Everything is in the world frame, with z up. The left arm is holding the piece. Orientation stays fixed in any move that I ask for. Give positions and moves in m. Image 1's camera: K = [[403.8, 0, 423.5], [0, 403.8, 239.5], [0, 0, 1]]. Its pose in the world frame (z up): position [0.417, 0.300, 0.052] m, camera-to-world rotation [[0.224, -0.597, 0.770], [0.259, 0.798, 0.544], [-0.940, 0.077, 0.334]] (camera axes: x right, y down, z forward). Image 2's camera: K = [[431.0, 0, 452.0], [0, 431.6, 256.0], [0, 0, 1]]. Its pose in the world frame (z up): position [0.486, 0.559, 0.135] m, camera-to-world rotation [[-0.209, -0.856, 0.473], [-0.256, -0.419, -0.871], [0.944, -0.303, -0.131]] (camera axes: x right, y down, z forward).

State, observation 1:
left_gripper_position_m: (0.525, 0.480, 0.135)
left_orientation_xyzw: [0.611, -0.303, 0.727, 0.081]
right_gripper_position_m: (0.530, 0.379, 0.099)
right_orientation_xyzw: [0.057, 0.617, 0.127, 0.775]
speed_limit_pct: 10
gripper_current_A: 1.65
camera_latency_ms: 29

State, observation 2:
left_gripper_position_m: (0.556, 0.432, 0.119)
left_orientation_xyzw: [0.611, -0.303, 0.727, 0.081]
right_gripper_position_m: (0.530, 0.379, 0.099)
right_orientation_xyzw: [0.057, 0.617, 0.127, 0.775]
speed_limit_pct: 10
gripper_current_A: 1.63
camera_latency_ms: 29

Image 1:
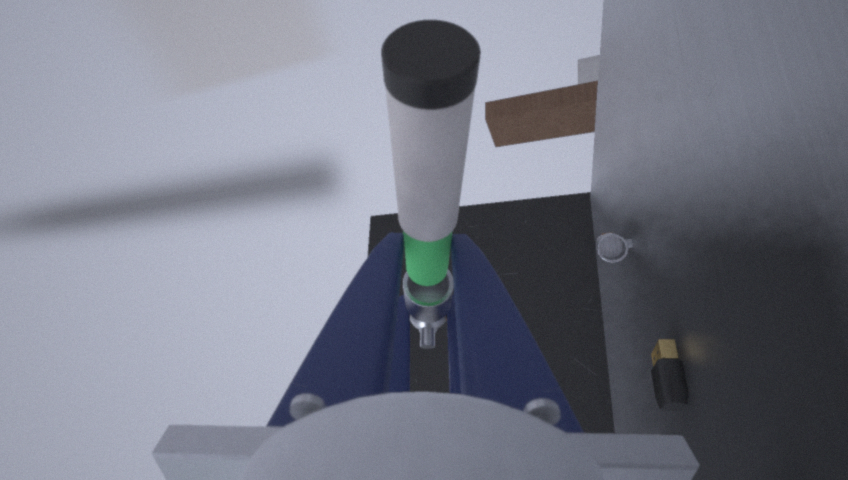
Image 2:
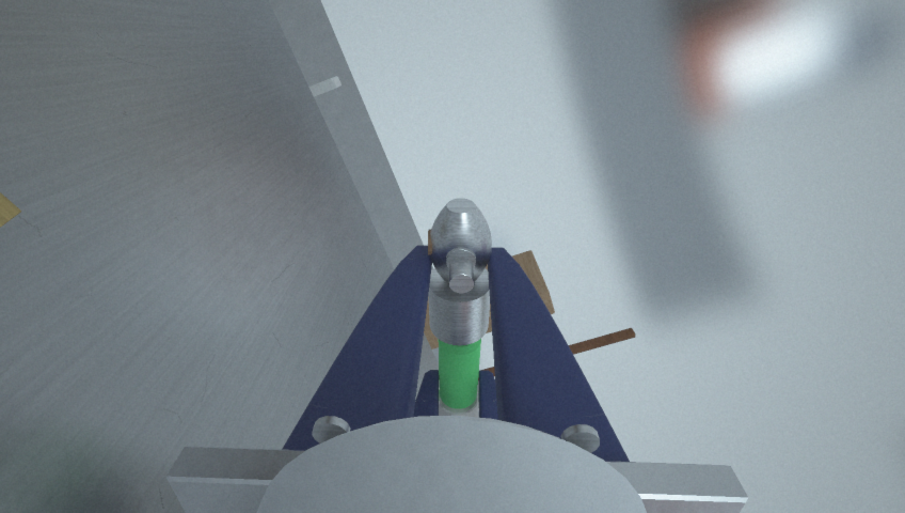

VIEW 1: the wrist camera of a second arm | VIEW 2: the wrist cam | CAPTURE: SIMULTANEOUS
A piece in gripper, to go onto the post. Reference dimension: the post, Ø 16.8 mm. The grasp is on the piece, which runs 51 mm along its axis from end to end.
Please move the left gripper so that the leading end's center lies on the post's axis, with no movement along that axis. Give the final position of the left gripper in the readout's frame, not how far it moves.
(0.558, 0.431, 0.120)
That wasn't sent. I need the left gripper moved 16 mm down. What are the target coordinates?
(0.556, 0.432, 0.103)
